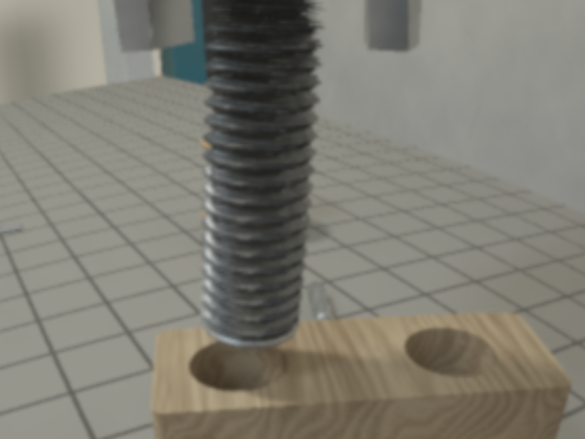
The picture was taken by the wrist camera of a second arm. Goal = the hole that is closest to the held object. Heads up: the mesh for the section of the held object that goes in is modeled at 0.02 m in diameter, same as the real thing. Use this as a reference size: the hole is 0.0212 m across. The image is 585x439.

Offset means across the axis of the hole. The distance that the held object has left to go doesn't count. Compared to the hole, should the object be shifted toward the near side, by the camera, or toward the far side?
Toward the far side, 3 mm.
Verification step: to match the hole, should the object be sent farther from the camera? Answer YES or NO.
YES
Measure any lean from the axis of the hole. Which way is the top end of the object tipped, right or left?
It's tipped right.
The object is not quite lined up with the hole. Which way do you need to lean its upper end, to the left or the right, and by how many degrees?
To the left, 5°
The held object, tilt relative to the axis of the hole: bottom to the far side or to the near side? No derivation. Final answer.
far side
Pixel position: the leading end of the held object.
(249, 324)
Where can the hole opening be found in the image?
(238, 363)
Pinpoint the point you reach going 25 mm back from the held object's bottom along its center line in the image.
(256, 206)
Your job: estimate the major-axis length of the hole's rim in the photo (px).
100
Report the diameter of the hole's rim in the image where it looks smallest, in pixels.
53
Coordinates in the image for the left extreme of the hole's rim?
(188, 365)
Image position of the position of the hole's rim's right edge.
(288, 361)
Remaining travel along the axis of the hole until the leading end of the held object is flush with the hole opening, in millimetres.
11 mm
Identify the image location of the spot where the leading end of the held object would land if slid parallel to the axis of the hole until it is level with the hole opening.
(251, 369)
